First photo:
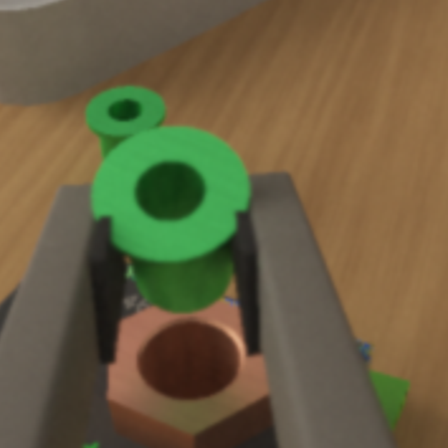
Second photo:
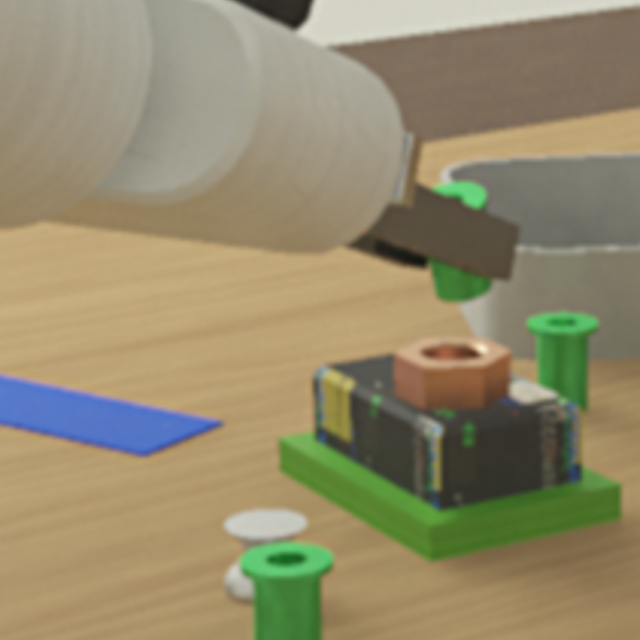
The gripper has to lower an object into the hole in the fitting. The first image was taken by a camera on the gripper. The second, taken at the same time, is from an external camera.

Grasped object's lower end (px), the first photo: (183,269)
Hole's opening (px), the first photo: (190,357)
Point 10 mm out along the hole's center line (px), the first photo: (187,321)
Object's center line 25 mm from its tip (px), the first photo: (170,193)
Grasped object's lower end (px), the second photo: (463,288)
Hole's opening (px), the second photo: (453,351)
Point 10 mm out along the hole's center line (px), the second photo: (452,314)
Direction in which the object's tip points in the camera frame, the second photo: [0.16, 0.89, 0.44]
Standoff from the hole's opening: 15.5 mm
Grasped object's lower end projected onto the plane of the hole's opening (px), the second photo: (464,345)
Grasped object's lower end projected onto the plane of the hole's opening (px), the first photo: (188,327)
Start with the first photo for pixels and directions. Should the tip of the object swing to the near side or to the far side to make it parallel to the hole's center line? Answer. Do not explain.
Near side
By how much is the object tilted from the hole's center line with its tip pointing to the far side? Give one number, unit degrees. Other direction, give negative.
16.9
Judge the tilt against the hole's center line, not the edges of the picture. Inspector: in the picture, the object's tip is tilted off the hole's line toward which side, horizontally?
Right
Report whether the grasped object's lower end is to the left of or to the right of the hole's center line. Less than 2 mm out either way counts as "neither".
neither
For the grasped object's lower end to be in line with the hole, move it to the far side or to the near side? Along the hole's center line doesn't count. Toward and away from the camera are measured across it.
Near side
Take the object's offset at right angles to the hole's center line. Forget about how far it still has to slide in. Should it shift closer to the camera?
Yes
